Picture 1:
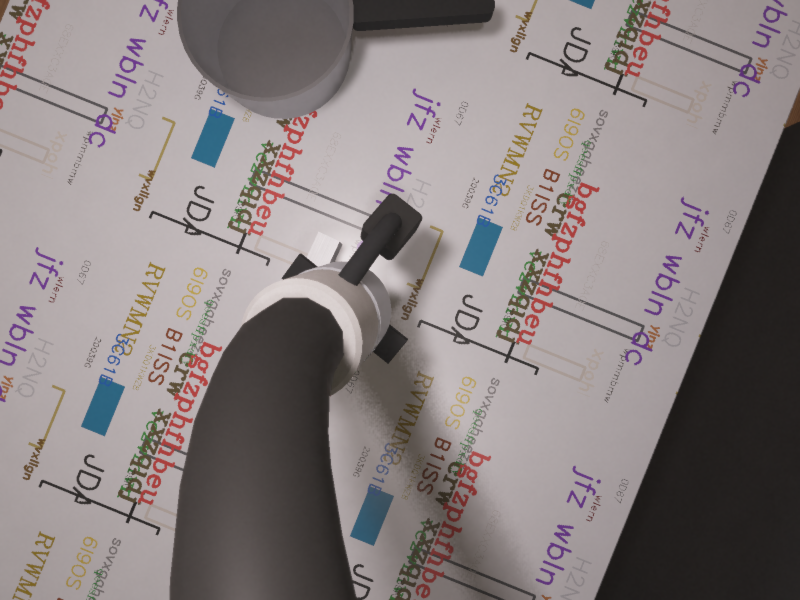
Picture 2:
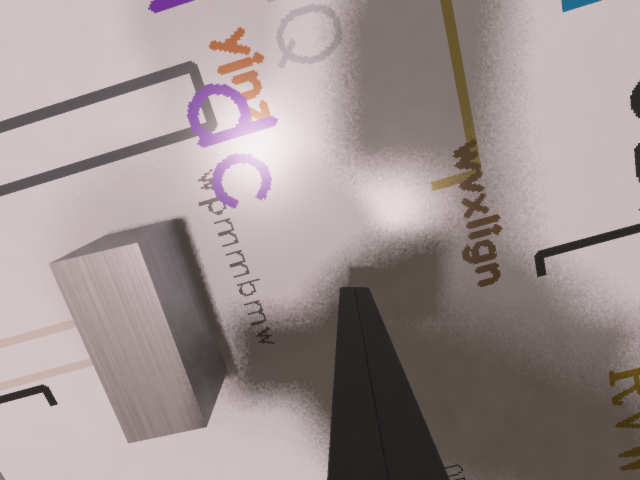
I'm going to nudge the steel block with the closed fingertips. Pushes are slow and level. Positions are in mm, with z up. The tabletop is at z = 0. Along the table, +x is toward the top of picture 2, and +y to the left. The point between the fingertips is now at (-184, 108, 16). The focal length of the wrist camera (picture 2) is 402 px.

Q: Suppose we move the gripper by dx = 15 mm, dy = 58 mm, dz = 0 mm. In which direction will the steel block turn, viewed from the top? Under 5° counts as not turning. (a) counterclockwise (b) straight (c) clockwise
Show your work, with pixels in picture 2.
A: The push goes from (353, 295) to (124, 241).
In picture 2, it goes mostly left.
The center of mass is at (152, 326). Projected to the push's height, it's at (148, 331).
The push's line passes above the center of mass.
Pushing left, above the center of mass, turns it counterclockwise.
Answer: a

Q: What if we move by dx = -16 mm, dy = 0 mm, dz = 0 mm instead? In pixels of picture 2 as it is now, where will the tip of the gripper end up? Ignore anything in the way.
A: (352, 351)
